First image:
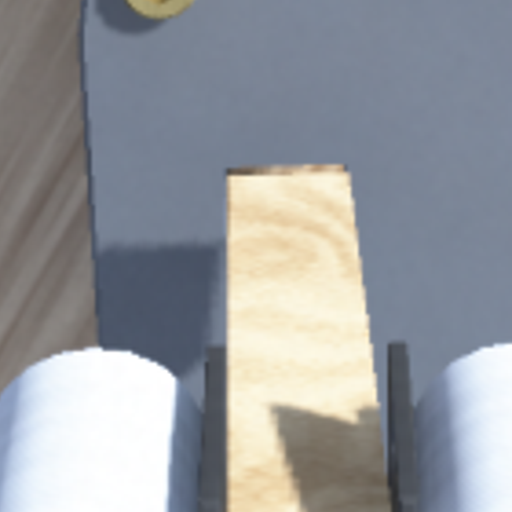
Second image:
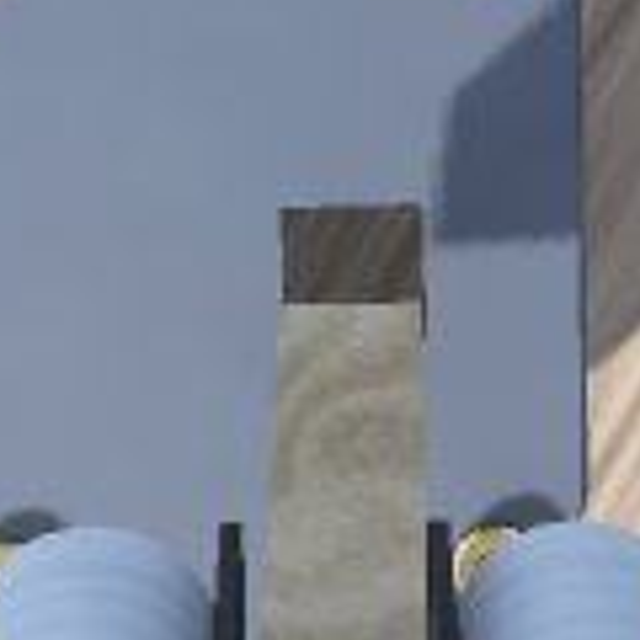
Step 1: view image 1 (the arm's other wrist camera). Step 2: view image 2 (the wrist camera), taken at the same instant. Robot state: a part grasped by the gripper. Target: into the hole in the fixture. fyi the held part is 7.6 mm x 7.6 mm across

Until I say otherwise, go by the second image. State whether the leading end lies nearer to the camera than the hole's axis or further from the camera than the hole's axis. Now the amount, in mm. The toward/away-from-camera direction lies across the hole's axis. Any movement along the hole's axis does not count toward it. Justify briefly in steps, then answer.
The second image: leading end at (351, 363), hole at (354, 273)
The first image: leading end at (289, 230), hole at (285, 220)
Let g be the gap along the axis, d the offset away from the second image's camera, and s the offset to the right in the second image
s ≈ -0.3 mm
In the second image it looks 4.9 mm out along the axis: 0.34 g + 0.94 d = 4.9
In the first image it looks 0.6 mm out along the axis: 0.45 g - 0.89 d + 0.03 s = 0.6
Solving: g = 6.8 mm, d = 2.8 mm
=> 2.8 mm further
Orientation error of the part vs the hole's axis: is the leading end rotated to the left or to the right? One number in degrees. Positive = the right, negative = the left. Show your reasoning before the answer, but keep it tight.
Leading end at (351, 363)
20 mm back along its center line: (347, 555)
If it were straight, that would be at (355, 510)
The difference has a component of 10.0 px to the left
At about 20.17 px/mm, that's 10.0 / 20.17 = 0.5 mm
Its rear end leans asin(0.5 / 20) = 1° that way, so its leading end points to the right
=> +1
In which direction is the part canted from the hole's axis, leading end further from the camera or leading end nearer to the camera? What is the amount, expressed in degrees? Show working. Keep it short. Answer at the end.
If it were straight, the part would be seen about 21° from end-on
It's seen about 28° from end-on
Its rear end leans 28 - 21 = 7° further from the camera, so its leading end points nearer to the camera
=> 7° nearer
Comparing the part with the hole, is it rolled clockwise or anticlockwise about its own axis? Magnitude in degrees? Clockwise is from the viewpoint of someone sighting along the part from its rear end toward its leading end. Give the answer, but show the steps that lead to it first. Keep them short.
Across its leading end, its midline runs from (281, 363) to (421, 362)
Matched to the hole, that would run from (281, 364) to (420, 361)
So it's rolled about 1° clockwise
=> 1° clockwise
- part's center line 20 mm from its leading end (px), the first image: (296, 346)
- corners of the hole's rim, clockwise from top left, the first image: (222, 167), (344, 164), (347, 272), (227, 275)
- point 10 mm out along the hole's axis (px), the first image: (285, 290)
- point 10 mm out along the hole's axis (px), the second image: (356, 336)
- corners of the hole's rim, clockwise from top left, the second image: (279, 208), (423, 203), (427, 337), (285, 342)
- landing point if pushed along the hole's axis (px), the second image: (349, 319)
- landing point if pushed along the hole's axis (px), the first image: (289, 183)
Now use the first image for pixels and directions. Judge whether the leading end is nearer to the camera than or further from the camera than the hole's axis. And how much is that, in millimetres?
2.8 mm nearer
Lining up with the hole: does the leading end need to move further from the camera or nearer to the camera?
further
